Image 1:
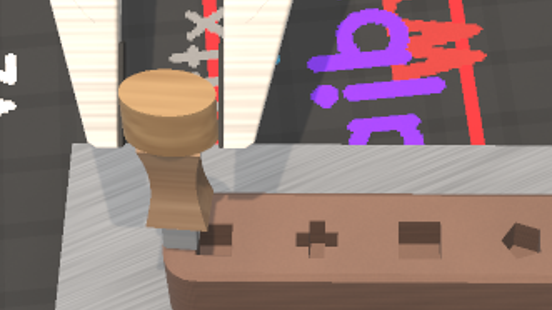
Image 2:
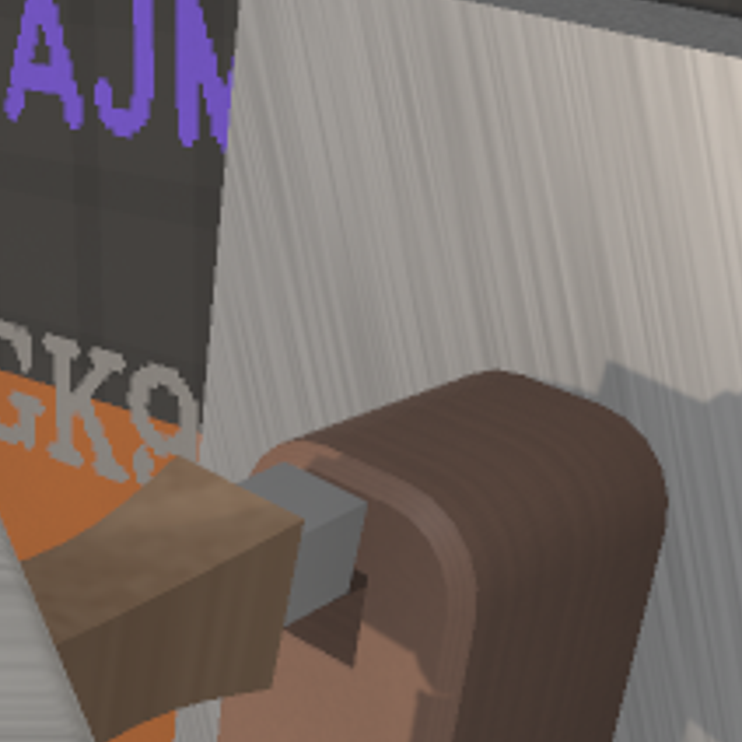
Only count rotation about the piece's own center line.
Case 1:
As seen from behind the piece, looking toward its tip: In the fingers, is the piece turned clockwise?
Yes
